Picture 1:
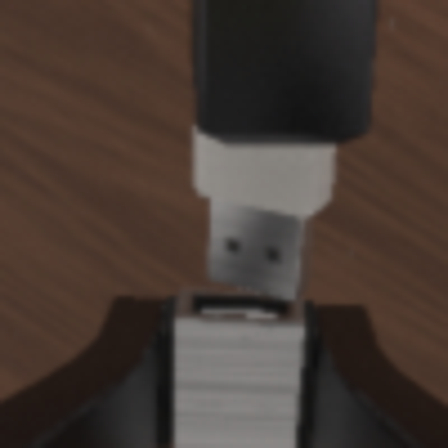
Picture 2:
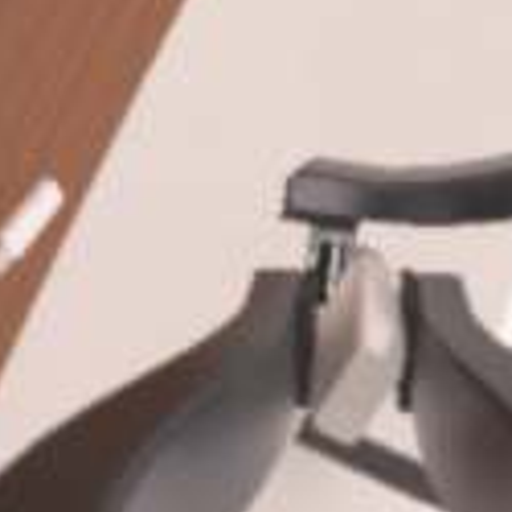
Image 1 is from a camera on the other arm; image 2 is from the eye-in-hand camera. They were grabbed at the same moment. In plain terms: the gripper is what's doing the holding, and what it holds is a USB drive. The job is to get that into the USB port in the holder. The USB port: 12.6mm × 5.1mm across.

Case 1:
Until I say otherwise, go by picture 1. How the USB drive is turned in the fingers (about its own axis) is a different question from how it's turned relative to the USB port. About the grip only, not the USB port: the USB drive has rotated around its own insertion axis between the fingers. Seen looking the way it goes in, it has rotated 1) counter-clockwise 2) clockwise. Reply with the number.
2

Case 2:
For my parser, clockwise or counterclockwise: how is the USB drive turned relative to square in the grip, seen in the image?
clockwise

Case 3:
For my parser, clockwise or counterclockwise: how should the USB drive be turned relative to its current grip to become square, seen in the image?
counterclockwise

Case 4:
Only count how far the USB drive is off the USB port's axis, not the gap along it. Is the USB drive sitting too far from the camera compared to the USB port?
No

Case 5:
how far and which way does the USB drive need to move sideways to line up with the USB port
2.3 mm left

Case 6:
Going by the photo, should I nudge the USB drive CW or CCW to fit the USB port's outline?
Nudge it 24° CCW.

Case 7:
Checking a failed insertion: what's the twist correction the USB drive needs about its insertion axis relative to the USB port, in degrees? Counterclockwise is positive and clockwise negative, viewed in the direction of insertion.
24°

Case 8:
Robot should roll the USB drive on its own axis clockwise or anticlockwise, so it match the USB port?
anticlockwise
